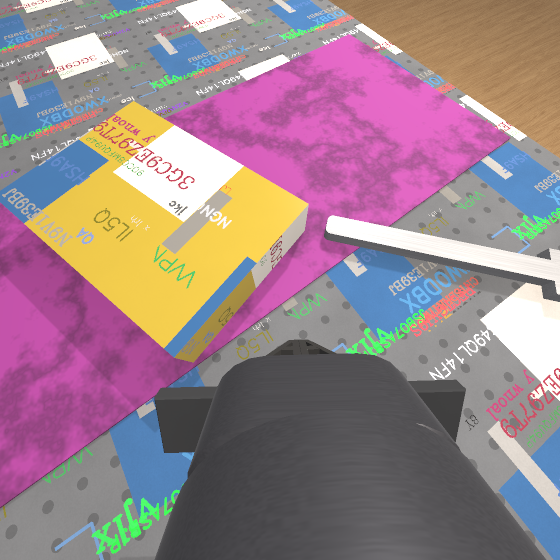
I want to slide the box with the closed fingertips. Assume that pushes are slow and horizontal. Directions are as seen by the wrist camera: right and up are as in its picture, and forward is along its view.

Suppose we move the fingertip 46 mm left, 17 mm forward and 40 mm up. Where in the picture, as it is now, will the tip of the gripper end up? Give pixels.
(221, 274)

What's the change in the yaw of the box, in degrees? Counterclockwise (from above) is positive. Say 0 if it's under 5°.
0
